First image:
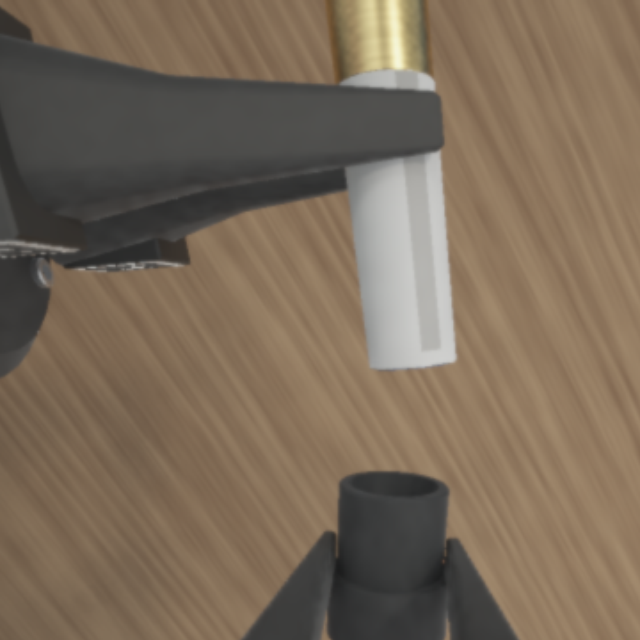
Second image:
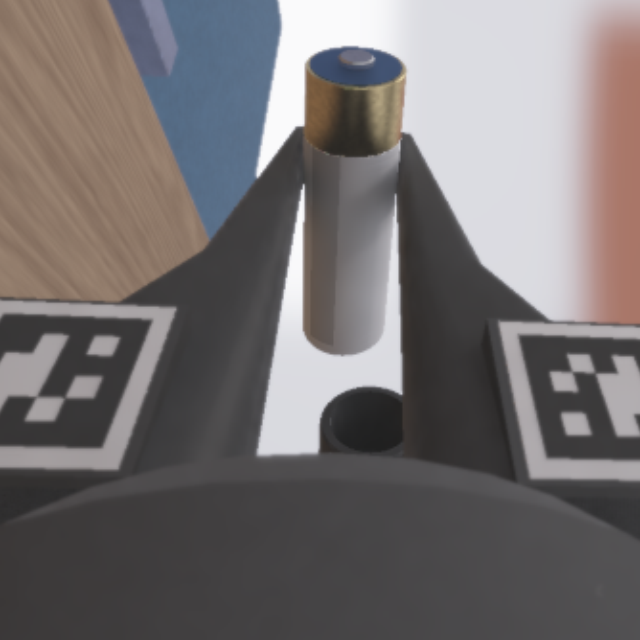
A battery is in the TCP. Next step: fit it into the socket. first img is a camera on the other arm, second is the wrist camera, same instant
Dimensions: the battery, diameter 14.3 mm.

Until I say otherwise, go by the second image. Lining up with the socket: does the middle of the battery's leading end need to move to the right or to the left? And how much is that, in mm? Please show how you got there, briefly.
Tip at [343, 325], socket at [370, 420]
Gap along the axis ≈ 18.9 mm
Pushed straight in, it lands at [339, 411]
Its miss has a component of 31.9 px to the left
Scale that way ≈ 5.48 px/mm
Offset = 31.9 / 5.48 = 5.8 mm
=> 5.8 mm right
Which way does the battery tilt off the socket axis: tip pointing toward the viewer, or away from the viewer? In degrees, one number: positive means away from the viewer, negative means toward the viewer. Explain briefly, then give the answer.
If it were straight, the battery would be seen about 54° from end-on
It's seen about 44° from end-on
Its back end leans 54 - 44 = 10° toward the viewer, so its tip points away from the viewer
=> 10
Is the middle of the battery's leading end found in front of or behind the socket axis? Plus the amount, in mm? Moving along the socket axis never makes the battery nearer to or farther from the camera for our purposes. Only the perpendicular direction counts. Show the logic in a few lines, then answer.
The second image: tip at [343, 325], socket at [370, 420]
The first image: tip at [413, 365], socket at [394, 484]
Let g be the gap along the axis, d the offset away from the second image's camera, and s the offset to the right in the second image
s ≈ -5.8 mm
In the second image it looks 14.9 mm out along the axis: 0.73 g + 0.68 d + 0.02 s = 14.9
In the first image it looks 2.0 mm across the axis (right is positive): 1.0 d - 0.02 s = 2.0
Solving: g = 18.8 mm, d = 1.9 mm
=> 1.9 mm behind
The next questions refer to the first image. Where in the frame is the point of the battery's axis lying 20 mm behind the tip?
[399, 232]
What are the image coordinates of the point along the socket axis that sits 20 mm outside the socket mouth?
[401, 360]
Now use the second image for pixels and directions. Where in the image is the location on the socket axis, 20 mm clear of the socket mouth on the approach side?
[377, 327]
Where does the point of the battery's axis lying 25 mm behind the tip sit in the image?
[349, 209]
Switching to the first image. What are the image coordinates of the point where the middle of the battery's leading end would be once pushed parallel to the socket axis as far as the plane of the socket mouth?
[406, 476]
